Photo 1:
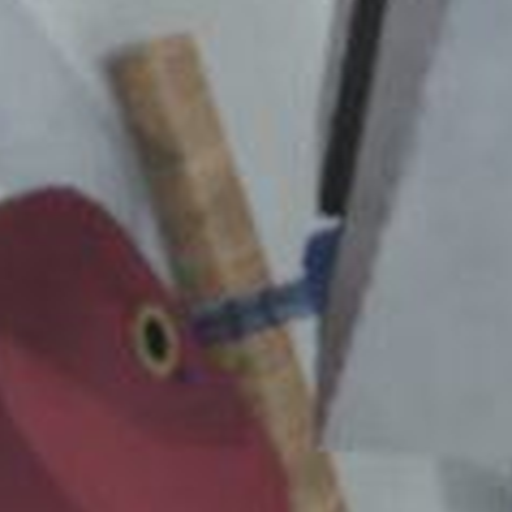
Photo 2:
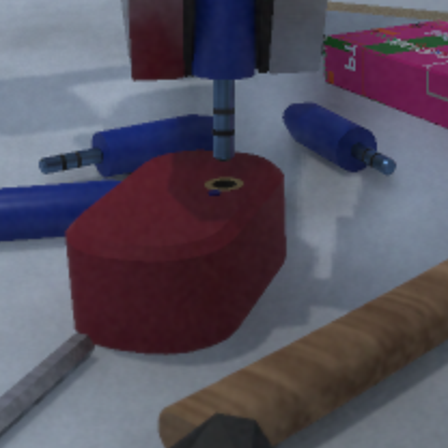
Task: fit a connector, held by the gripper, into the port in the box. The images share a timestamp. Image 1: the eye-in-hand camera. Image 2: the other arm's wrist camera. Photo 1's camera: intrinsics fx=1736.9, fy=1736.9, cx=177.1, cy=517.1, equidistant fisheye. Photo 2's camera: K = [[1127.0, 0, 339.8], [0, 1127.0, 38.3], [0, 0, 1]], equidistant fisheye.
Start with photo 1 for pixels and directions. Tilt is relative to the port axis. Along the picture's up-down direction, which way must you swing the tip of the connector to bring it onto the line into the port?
Upward
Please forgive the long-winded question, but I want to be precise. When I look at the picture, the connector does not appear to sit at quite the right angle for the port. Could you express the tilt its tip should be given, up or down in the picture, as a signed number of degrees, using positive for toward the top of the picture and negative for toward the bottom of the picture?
+4°
